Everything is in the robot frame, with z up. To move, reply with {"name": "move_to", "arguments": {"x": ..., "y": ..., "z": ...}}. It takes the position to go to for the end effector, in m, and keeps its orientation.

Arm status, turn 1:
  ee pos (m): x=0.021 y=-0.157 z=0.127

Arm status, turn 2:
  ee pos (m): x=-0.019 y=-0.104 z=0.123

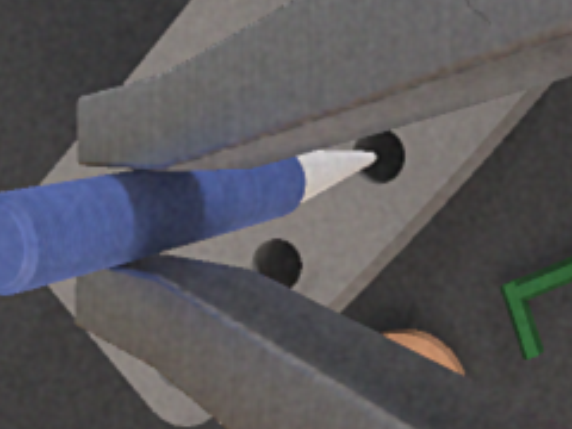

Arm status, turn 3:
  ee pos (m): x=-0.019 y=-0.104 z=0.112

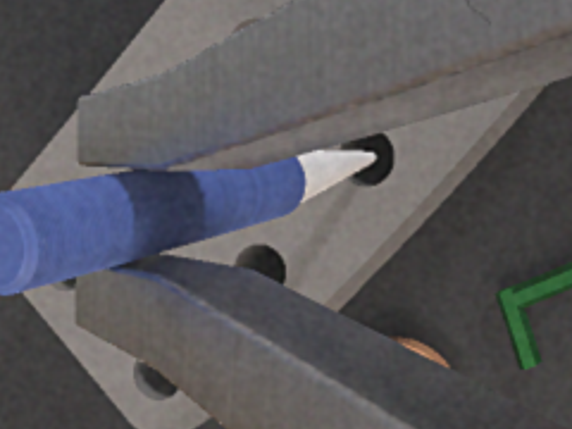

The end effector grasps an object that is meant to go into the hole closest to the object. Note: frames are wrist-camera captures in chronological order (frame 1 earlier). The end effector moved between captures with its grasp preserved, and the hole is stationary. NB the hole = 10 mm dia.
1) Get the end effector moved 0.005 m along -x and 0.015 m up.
{"name": "move_to", "arguments": {"x": -0.024, "y": -0.104, "z": 0.127}}
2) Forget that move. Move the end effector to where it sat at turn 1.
{"name": "move_to", "arguments": {"x": 0.021, "y": -0.157, "z": 0.127}}
